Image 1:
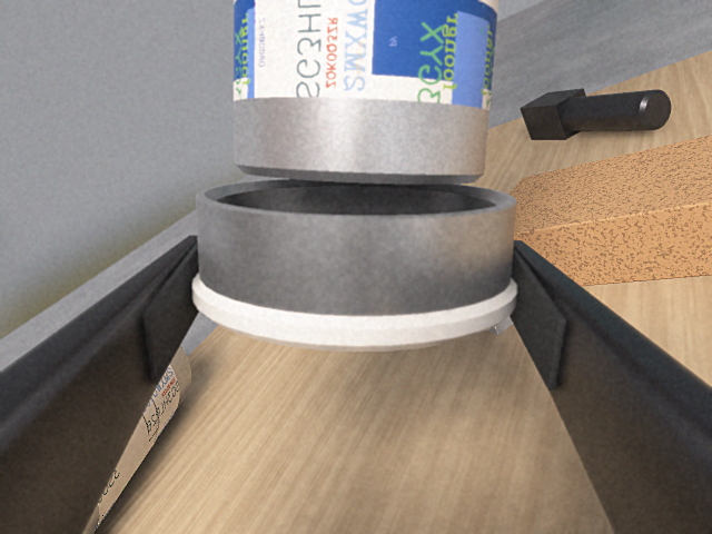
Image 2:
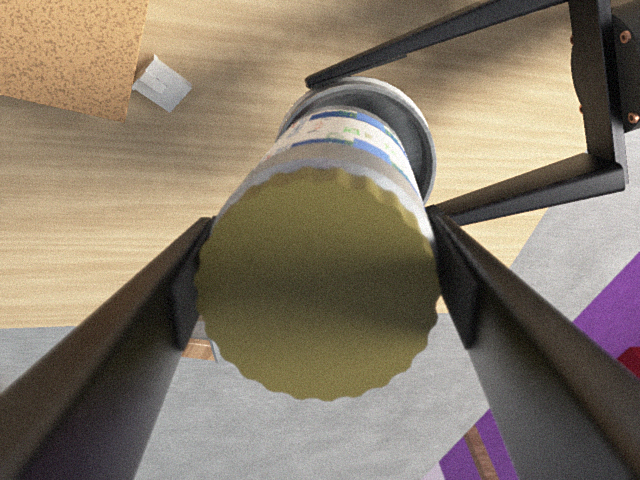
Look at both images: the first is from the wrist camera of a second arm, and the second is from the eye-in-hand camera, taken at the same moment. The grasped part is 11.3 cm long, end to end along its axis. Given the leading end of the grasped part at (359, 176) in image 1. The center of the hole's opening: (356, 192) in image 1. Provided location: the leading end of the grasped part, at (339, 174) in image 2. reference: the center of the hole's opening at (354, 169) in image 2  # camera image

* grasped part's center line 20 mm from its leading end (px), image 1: (362, 86)
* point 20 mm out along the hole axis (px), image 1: (357, 99)
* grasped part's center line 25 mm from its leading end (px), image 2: (336, 190)
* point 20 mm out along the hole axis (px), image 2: (355, 182)
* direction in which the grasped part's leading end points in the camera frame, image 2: [0.08, -0.36, 0.93]
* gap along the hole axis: 3.0 mm
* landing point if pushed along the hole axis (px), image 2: (339, 172)
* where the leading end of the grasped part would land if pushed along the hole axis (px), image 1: (358, 189)
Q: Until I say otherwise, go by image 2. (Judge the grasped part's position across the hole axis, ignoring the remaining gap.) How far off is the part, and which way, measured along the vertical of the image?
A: 1.3 mm toward the bottom
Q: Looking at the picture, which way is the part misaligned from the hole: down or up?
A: Down
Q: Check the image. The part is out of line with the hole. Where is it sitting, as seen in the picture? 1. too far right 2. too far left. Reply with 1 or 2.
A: 2
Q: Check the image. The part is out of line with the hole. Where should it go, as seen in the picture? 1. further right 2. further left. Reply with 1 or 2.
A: 1
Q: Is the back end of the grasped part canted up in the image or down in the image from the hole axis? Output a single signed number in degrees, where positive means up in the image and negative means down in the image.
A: 1
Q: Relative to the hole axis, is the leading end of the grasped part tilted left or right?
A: right
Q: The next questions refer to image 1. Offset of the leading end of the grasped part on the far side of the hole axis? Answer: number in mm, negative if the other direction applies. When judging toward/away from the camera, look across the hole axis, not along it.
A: 6.2
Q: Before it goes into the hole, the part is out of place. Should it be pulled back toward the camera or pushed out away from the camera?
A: Pulled back
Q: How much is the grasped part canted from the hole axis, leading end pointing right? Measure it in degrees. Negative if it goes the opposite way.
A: -1
